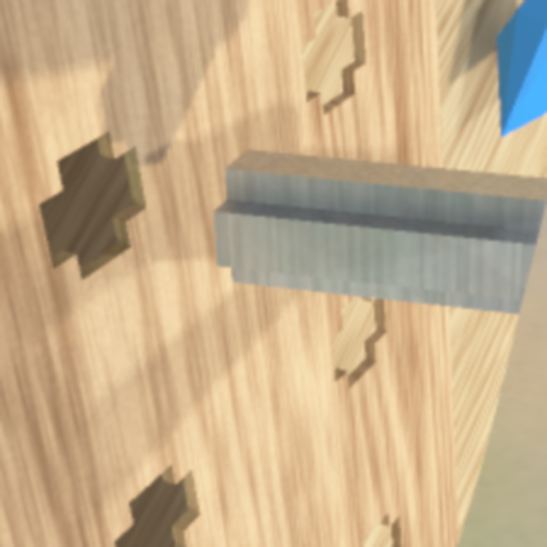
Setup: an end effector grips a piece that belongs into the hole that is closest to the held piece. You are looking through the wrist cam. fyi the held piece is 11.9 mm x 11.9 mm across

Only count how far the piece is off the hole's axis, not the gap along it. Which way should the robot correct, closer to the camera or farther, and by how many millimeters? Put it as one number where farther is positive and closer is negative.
-3.5 mm
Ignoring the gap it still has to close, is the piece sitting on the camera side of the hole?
No
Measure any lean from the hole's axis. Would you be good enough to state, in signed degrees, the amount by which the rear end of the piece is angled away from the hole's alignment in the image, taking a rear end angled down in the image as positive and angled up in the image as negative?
-9°
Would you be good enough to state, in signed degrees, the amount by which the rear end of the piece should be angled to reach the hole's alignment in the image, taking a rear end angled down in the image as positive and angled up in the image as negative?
+9°
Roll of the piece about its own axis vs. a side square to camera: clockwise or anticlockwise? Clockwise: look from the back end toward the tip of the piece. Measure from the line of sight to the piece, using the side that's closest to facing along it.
anticlockwise
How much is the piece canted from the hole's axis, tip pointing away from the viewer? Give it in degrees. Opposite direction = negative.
-13
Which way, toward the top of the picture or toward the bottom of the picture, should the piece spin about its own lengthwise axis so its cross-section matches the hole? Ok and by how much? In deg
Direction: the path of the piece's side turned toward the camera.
7° down
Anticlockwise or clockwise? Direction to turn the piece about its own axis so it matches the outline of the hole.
anticlockwise
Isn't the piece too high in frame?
Yes
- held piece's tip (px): [239, 215]
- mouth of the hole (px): [95, 206]
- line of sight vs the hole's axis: 49°
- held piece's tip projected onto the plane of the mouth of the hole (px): [126, 185]
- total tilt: 15°
